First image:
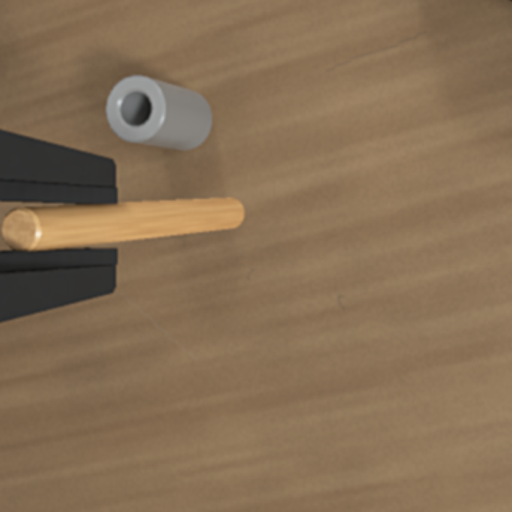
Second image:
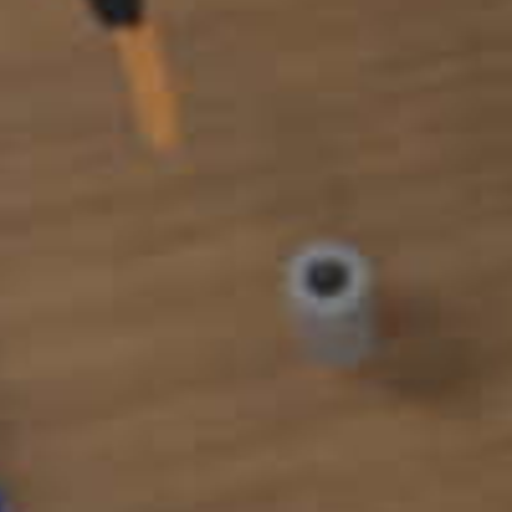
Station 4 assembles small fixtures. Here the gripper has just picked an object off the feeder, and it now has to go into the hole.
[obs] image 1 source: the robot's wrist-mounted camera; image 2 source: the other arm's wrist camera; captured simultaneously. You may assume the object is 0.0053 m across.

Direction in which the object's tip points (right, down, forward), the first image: [0.24, -0.05, 0.97]
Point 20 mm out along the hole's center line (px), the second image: [316, 213]
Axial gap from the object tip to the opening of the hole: 9 mm
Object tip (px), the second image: [164, 134]
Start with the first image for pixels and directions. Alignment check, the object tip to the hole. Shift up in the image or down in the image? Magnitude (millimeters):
Up, 16 mm
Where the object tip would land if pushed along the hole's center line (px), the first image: [253, 213]
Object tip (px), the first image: [231, 212]
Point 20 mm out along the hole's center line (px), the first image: [68, 93]
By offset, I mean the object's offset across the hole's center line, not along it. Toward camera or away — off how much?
27 mm toward the camera.
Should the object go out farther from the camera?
Yes
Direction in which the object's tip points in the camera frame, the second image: [0.00, 0.37, 0.93]
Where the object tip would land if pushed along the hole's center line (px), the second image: [172, 163]
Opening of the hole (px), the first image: [134, 108]
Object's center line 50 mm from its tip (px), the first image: [45, 227]
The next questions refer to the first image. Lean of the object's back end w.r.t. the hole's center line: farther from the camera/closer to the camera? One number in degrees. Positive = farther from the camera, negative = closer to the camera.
-1
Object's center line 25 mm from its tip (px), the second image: [137, 35]
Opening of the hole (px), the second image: [327, 276]
